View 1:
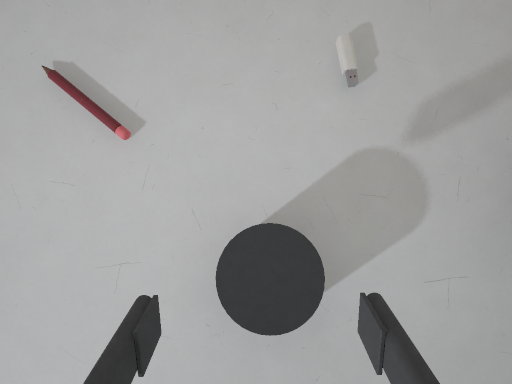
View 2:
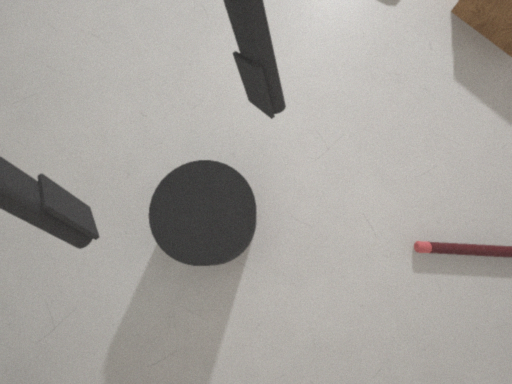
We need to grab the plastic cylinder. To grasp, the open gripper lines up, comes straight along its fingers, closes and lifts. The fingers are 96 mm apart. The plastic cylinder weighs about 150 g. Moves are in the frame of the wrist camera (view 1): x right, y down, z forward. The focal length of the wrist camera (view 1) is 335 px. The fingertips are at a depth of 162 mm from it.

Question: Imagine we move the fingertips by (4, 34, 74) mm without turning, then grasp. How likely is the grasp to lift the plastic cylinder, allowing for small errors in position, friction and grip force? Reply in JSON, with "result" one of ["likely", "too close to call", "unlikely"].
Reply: {"result": "unlikely"}

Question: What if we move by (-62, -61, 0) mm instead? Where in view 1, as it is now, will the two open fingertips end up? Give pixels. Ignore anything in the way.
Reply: (33, 187) and (231, 185)

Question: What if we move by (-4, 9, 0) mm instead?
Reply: (151, 333) and (349, 331)

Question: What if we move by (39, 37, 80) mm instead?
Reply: (245, 325) and (378, 323)

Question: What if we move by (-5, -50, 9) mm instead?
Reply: (154, 210) and (342, 208)

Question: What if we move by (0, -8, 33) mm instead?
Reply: (176, 280) and (340, 278)

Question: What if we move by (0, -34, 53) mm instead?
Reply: (183, 230) and (333, 229)

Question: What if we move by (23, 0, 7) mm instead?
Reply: (209, 308) and (399, 306)
